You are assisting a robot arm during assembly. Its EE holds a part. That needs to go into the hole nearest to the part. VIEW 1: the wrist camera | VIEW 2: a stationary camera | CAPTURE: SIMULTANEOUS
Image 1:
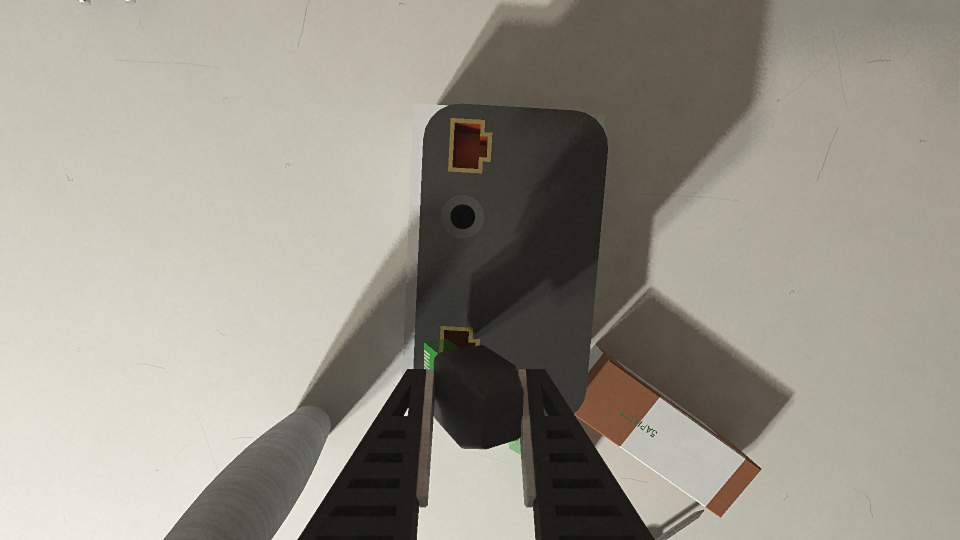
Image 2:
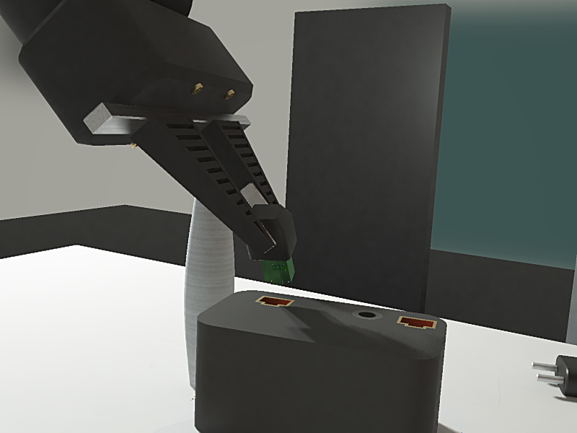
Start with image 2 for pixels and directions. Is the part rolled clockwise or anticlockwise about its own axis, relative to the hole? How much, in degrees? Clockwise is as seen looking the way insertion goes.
Anticlockwise, 3°
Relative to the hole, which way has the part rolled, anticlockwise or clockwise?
Anticlockwise
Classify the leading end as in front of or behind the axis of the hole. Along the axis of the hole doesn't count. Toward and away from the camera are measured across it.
Behind
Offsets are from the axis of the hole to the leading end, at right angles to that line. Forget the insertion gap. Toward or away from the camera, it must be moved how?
Toward the camera
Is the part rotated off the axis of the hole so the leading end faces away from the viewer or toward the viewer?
Away
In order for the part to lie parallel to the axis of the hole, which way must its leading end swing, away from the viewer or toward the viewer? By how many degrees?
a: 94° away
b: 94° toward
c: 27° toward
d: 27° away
c
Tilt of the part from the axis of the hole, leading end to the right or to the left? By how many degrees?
Right, 12°
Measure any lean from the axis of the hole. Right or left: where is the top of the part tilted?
left
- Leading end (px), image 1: (434,360)
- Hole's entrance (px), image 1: (455,350)
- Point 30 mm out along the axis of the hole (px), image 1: (449,389)
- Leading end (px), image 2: (280,276)
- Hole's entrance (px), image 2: (275,301)
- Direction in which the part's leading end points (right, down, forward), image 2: [0.17, 0.80, 0.58]
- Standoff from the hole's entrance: 9.4 mm
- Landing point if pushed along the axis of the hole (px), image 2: (279,297)
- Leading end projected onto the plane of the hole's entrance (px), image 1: (437,350)
